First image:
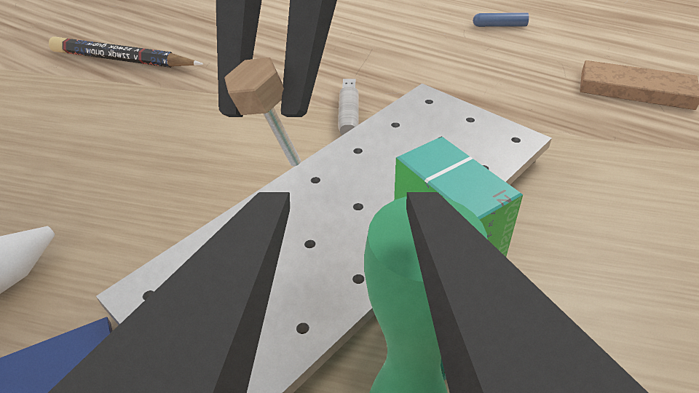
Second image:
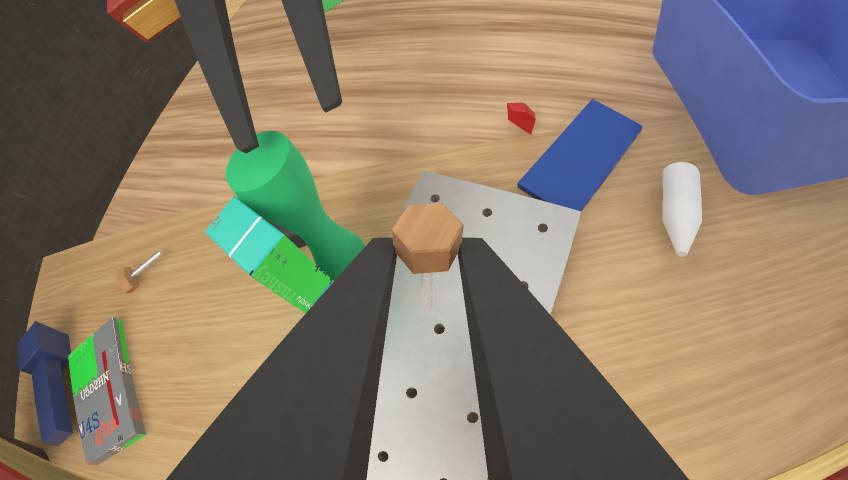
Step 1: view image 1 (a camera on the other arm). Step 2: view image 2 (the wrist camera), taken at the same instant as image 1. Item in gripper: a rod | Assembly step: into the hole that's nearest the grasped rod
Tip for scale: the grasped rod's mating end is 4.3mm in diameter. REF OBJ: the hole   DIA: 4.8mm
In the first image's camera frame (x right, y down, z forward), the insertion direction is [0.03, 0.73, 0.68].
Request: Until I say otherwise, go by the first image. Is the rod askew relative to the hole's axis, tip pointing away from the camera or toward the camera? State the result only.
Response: away
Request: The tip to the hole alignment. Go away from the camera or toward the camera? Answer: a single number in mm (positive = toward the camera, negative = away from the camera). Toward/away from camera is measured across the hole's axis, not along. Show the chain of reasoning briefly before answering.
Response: The first image: tip at x=295, y=162, hole at x=310, y=244
The second image: tip at x=427, y=305, hole at x=439, y=328
Let g be the gap along the axis, d the offset away from the first image's camera, and s the offset to the right in the first image
s ≈ -1.8 mm
In the first image it looks 31.0 mm out along the axis: 0.67 g + 0.74 d = 31.0
In the second image it looks 8.9 mm out along the axis: 0.3 g - 0.95 d + 0.08 s = 8.9
Solving: g = 42.1 mm, d = 3.8 mm
Answer: +3.8
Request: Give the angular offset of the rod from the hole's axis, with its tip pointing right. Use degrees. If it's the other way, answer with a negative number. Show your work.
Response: Tip at x=295, y=162
30 mm back along its center line: x=263, y=101
If it were straight, that would be at x=286, y=92
The difference has a component of 23.8 px left
At about 3.02 px/mm, that's 23.8 / 3.02 = 7.9 mm
Its tail end leans asin(7.9 / 30) = 15° that way, so its tip points right
Answer: +15
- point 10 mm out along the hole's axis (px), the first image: x=308, y=227
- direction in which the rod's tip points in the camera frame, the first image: [0.28, 0.62, 0.73]
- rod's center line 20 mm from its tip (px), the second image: x=427, y=272
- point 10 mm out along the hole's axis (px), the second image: x=435, y=322
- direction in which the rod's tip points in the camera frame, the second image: [0.00, 0.62, 0.79]
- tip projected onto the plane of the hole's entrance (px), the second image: x=447, y=333
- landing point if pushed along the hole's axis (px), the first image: x=305, y=238
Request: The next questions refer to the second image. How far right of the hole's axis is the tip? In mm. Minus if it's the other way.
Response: +3.3
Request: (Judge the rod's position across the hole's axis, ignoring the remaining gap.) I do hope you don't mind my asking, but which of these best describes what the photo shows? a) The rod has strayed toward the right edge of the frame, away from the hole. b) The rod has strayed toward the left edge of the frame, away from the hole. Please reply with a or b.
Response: a
